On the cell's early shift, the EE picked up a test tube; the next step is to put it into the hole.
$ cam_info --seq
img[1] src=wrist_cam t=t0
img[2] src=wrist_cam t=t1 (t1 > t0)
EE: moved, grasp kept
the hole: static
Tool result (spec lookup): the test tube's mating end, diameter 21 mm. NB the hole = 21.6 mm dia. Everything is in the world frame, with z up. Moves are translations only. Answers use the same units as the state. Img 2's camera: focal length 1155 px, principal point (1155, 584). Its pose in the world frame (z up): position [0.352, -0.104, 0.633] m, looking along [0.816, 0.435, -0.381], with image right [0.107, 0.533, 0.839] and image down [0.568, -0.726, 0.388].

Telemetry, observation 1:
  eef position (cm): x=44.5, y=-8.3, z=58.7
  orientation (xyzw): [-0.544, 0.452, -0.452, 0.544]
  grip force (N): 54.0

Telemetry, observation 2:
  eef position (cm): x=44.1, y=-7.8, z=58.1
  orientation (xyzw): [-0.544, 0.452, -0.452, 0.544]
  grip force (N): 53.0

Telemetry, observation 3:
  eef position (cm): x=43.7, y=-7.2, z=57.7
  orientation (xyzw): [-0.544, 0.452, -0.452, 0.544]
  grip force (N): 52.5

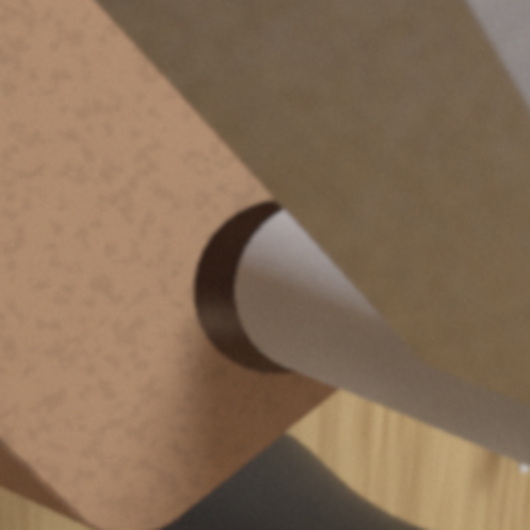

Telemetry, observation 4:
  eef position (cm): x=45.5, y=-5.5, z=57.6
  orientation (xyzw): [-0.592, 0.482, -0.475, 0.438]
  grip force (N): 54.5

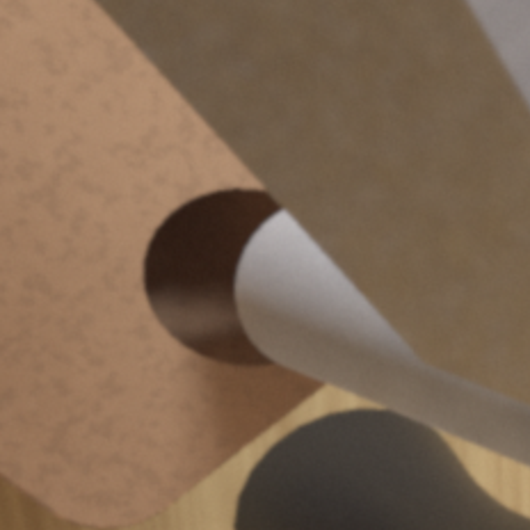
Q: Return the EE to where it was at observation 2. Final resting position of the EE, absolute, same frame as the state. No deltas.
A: x=44.1, y=-7.8, z=58.1
